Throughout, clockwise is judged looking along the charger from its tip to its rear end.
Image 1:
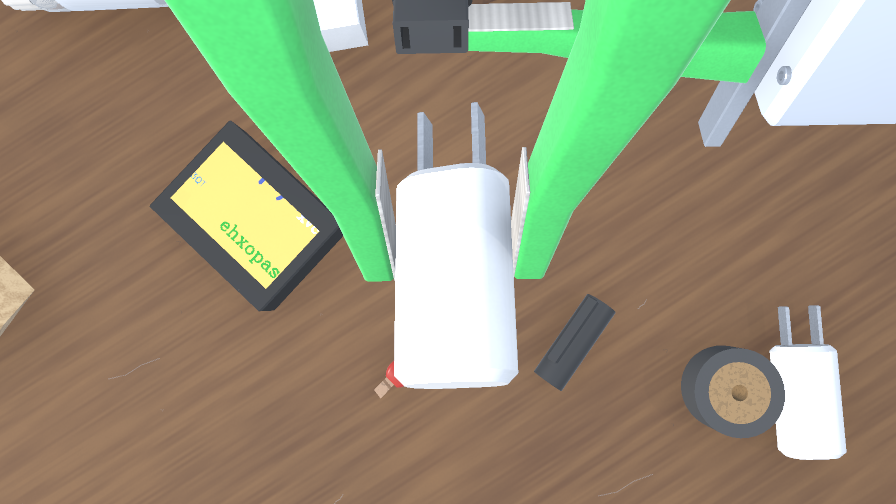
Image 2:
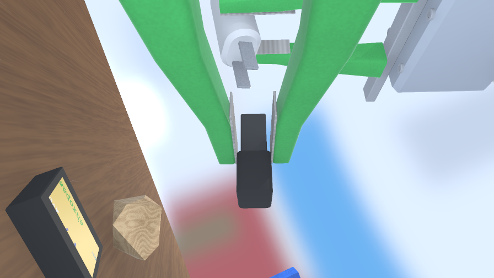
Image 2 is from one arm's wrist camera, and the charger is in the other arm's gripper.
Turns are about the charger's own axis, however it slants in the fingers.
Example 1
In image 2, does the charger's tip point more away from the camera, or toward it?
Toward
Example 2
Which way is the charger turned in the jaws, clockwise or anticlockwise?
Clockwise
